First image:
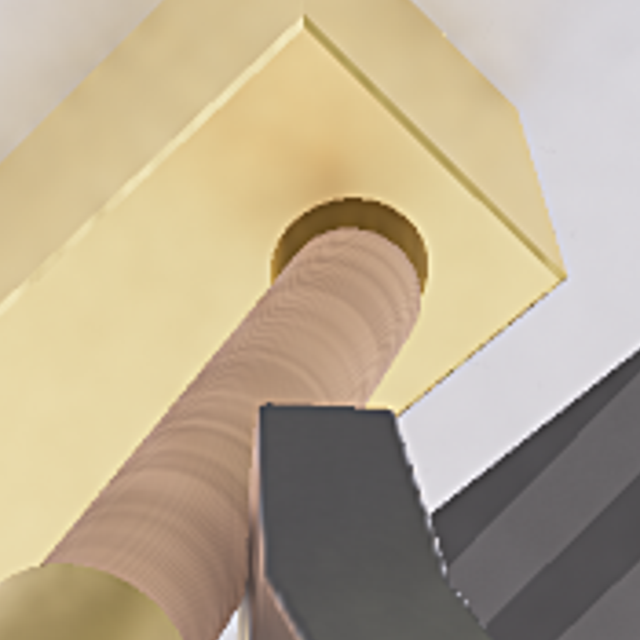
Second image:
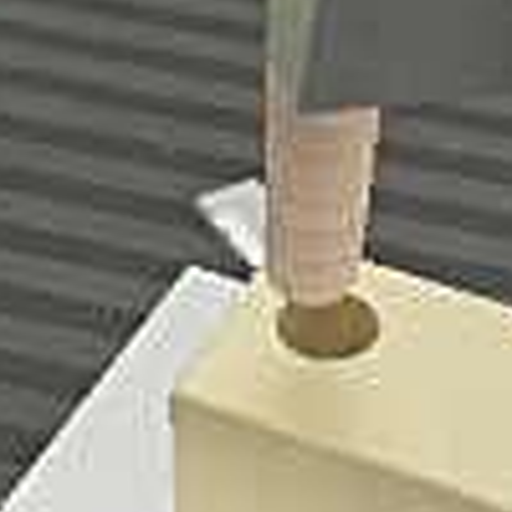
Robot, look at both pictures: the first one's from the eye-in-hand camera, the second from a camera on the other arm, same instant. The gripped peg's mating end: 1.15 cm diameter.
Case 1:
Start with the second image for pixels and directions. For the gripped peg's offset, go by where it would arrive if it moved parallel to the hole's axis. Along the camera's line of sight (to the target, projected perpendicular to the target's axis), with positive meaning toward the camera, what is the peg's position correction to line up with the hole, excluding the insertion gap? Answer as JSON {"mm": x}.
{"mm": -1}
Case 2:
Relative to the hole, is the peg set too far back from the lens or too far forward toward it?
Too far forward toward the lens, 1 mm.
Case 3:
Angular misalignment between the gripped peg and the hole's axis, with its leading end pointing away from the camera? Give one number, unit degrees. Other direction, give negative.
18
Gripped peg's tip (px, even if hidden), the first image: (355, 291)
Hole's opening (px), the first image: (349, 271)
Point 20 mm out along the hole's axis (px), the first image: (362, 381)
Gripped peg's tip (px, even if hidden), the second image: (311, 270)
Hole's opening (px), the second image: (327, 324)
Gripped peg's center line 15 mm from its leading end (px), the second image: (316, 198)
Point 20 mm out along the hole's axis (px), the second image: (337, 195)
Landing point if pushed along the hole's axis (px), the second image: (307, 329)
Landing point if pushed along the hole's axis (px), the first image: (349, 241)
